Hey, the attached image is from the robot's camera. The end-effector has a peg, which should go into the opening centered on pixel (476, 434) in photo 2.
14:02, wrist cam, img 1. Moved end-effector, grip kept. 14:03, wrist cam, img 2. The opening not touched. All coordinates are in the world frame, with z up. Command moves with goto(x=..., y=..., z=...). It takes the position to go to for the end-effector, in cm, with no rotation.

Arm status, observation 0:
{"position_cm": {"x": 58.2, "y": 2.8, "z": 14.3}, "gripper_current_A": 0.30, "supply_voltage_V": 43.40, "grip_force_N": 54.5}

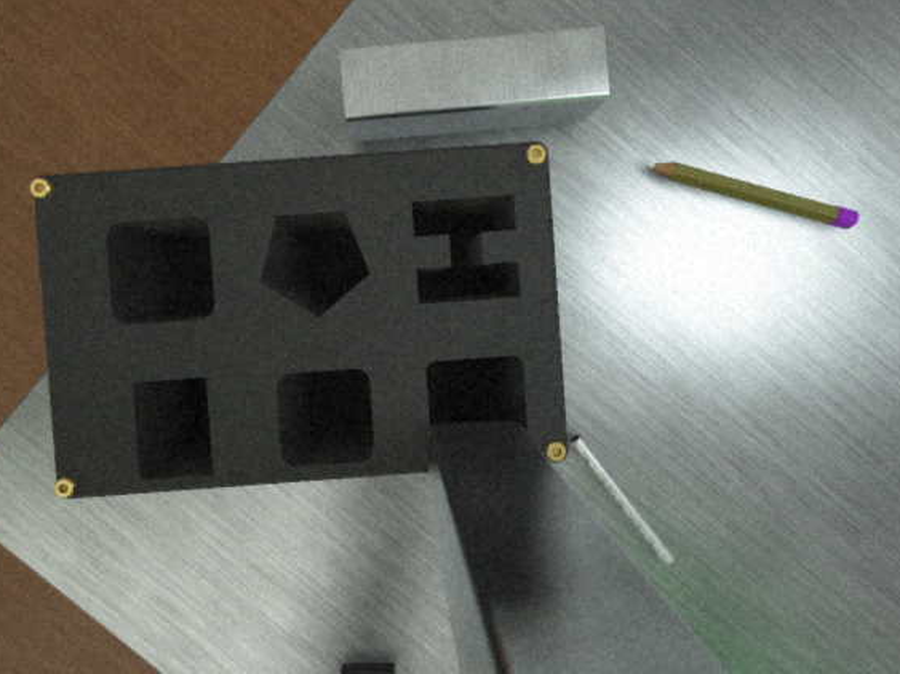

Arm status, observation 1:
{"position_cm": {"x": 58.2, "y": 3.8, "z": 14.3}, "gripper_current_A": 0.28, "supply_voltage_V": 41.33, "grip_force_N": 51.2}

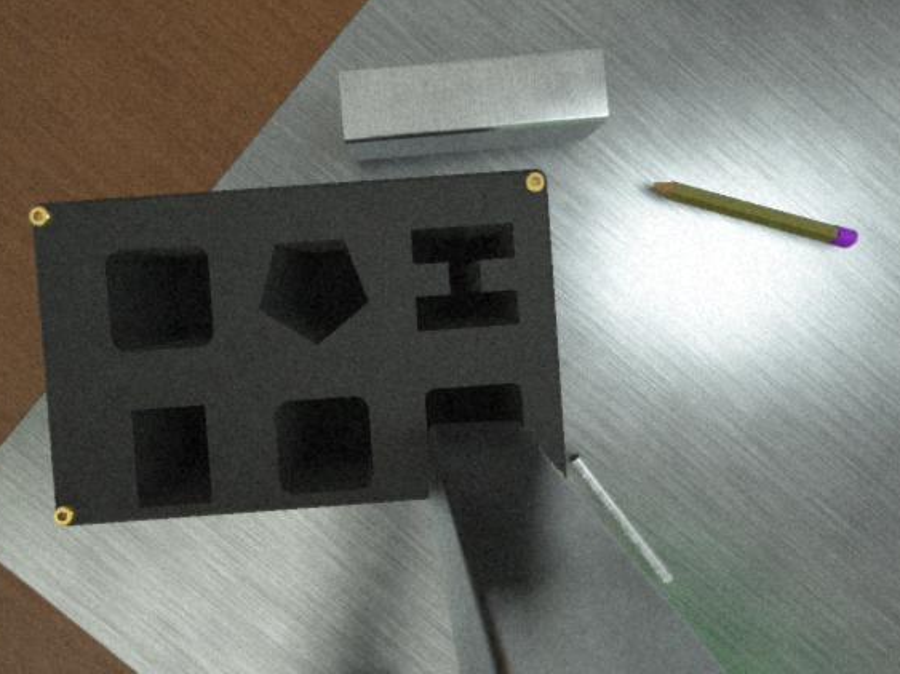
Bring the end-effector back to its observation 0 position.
goto(x=58.2, y=2.8, z=14.3)
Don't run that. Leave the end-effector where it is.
goto(x=58.2, y=3.8, z=14.3)
